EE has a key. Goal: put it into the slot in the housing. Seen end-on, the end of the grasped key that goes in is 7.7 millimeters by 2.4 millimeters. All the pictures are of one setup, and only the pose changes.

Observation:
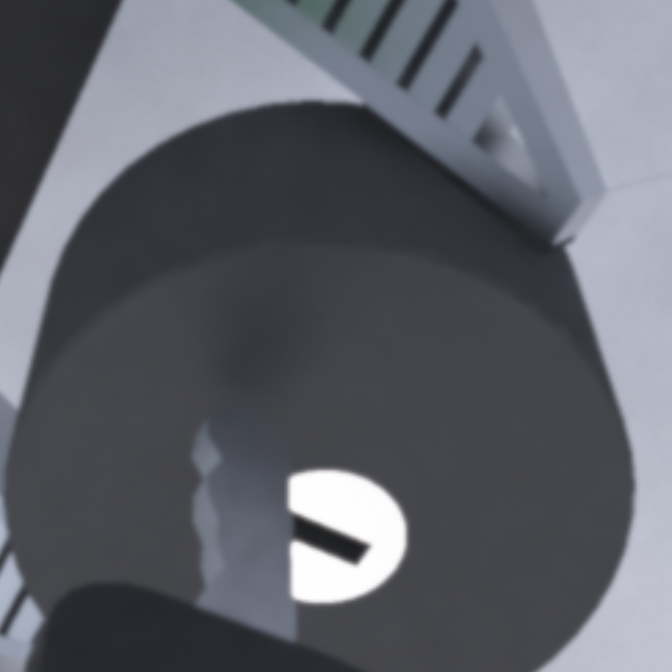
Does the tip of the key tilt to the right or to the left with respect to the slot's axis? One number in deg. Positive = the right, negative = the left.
-1

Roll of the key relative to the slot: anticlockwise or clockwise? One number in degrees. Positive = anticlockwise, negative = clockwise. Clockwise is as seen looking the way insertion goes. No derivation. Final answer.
1

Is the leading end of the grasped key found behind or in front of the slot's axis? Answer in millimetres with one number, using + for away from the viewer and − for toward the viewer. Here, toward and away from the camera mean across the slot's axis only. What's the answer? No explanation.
-13.5
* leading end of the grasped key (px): (238, 420)
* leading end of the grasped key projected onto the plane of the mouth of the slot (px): (239, 402)

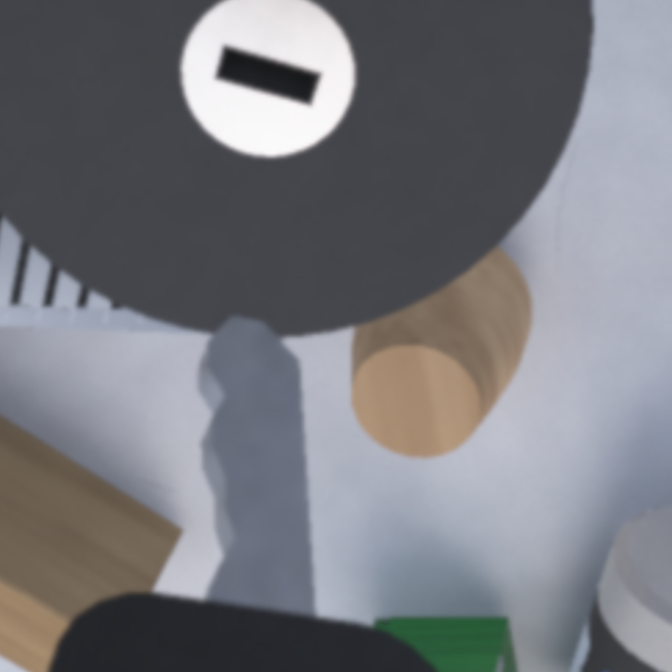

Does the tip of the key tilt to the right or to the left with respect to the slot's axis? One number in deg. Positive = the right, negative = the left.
-2

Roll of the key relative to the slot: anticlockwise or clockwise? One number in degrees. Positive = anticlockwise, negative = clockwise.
-2

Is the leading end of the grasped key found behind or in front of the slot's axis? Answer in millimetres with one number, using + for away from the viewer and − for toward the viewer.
7.9
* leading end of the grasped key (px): (243, 330)
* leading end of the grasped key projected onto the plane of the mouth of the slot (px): (244, 165)

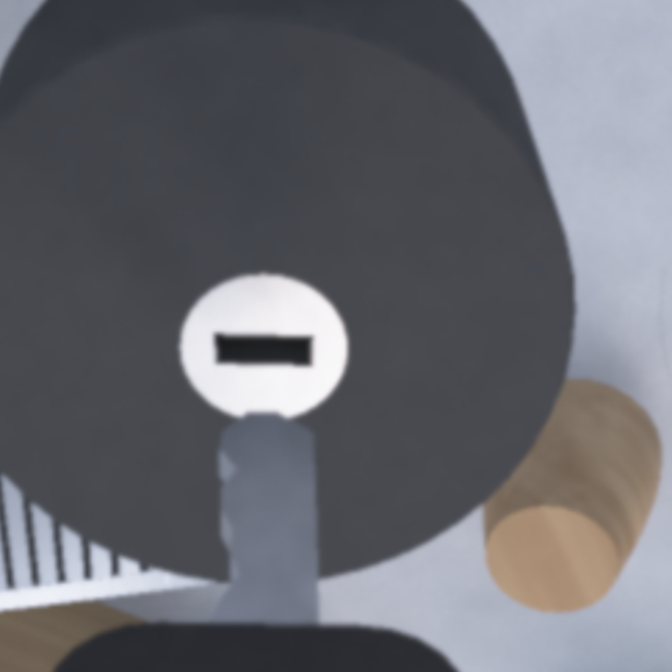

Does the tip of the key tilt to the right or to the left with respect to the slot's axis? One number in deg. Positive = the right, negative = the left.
0

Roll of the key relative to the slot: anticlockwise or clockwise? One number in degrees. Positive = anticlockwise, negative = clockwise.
0

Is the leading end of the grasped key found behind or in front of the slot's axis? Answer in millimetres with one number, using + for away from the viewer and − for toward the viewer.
0.0
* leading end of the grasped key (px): (262, 423)
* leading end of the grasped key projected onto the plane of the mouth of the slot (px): (263, 349)

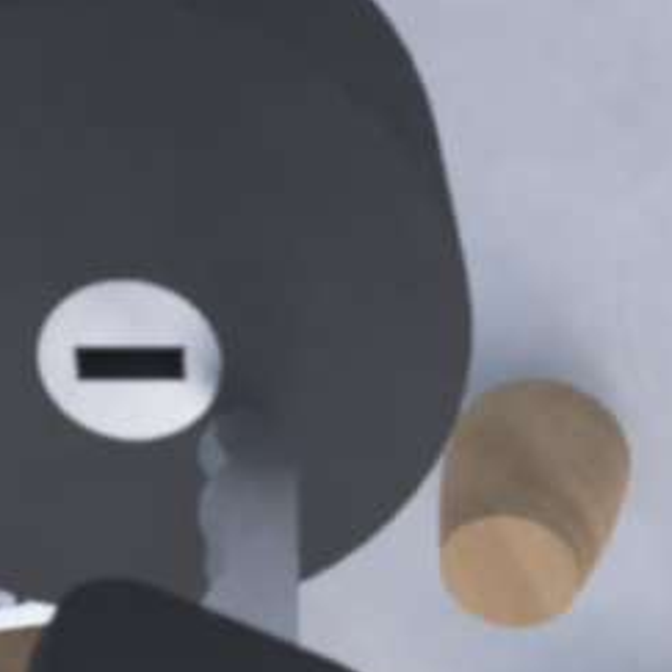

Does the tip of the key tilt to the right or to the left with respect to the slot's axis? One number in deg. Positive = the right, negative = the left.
0

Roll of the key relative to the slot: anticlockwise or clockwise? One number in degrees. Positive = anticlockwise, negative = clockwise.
-29

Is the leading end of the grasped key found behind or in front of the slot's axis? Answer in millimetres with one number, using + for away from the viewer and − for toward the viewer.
3.6
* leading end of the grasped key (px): (245, 423)
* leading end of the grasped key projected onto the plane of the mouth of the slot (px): (245, 415)

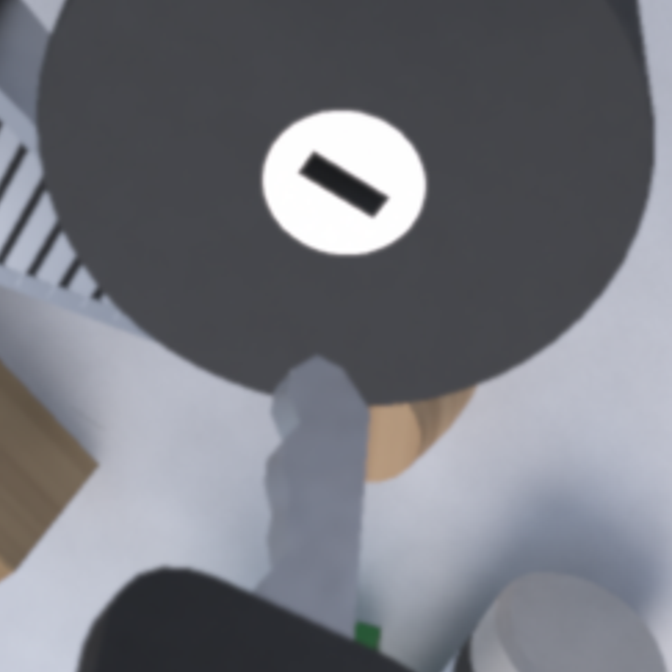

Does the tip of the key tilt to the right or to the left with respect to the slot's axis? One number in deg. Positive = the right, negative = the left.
0

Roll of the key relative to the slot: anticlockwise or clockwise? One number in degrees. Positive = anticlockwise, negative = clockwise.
0

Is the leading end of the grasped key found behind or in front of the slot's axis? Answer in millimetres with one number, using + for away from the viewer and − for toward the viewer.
-0.2
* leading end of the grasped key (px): (321, 372)
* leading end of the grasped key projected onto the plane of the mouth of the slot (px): (344, 183)

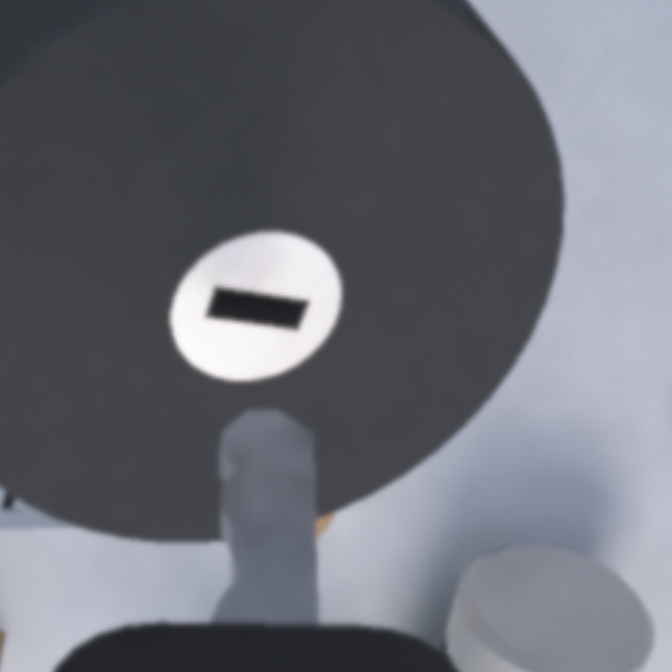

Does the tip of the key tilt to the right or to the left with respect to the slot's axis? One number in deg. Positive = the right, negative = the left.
13

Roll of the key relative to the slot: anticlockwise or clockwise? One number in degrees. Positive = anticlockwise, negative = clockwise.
17

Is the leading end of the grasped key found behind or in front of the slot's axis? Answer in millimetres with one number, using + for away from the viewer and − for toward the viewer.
3.8
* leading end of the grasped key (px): (262, 423)
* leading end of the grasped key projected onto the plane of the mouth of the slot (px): (235, 359)

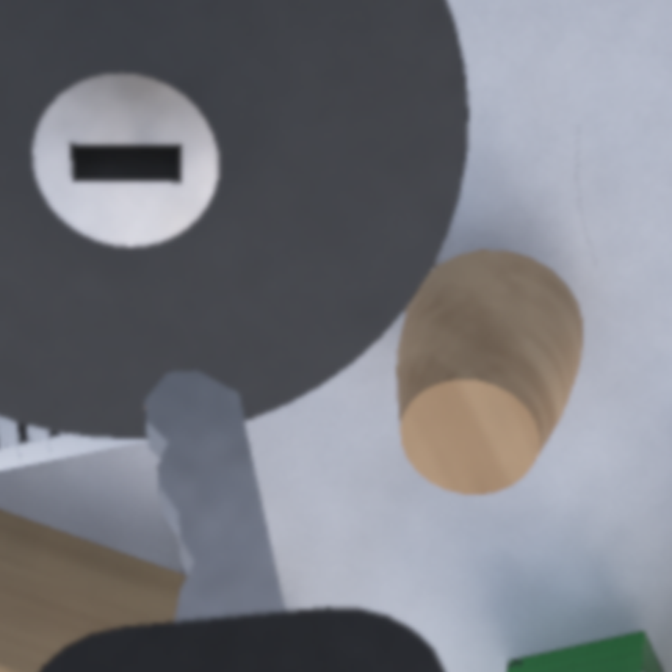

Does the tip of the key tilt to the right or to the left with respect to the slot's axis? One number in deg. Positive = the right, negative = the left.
-6

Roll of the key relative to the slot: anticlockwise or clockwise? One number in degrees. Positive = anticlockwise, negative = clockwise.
0

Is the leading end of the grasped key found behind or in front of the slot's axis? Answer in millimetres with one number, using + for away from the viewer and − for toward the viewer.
11.9
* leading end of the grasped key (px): (182, 384)
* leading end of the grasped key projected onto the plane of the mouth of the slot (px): (182, 304)

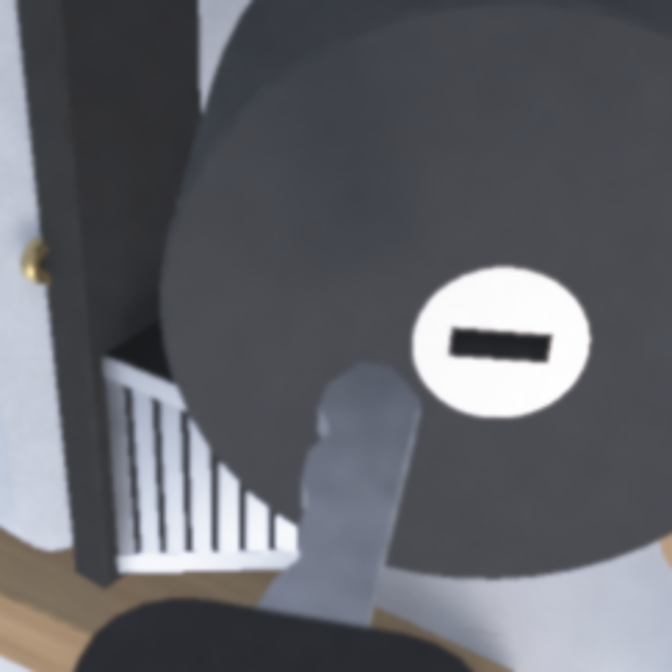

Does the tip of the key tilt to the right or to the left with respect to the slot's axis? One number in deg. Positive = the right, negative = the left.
8

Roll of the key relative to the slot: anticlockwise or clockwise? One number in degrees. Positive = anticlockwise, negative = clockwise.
0

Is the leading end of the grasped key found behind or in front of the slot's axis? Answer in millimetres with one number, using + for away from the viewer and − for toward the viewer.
-2.5
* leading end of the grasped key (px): (374, 377)
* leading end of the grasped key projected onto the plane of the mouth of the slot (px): (378, 318)
